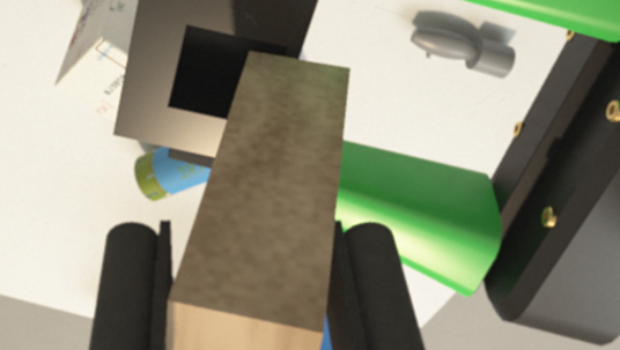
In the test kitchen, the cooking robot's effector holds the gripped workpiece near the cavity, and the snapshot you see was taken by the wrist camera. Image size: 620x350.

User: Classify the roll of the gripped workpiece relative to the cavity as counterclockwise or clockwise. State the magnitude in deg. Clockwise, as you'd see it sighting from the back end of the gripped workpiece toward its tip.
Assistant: counterclockwise, 8°
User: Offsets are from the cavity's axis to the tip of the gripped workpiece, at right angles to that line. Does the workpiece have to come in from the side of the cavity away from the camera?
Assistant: Yes
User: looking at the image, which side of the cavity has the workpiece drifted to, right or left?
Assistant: right
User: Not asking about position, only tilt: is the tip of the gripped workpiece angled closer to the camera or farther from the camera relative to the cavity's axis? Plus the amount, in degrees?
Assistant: farther, 1°
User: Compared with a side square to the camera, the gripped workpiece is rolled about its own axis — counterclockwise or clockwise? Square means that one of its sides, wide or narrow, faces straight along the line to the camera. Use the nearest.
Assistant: counterclockwise
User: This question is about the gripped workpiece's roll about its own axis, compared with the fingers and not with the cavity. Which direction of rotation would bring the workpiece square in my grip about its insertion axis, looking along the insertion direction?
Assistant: Counterclockwise
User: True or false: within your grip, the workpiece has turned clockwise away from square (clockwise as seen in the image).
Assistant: True
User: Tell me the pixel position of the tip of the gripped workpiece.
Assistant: (293, 101)
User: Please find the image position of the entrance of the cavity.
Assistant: (225, 78)
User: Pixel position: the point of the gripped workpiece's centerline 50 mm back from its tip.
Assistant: (263, 242)
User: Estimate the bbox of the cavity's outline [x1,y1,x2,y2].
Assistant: [167, 24, 287, 127]
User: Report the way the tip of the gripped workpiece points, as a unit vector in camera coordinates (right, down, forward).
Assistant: [0.20, -0.51, 0.83]
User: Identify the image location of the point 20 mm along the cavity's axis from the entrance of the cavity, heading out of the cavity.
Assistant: (220, 126)
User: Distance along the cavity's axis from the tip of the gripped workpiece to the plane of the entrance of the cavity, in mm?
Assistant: 3.1 mm
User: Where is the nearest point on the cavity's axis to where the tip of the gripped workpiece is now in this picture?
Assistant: (224, 84)
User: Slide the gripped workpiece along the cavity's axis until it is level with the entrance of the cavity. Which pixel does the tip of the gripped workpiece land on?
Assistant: (293, 94)
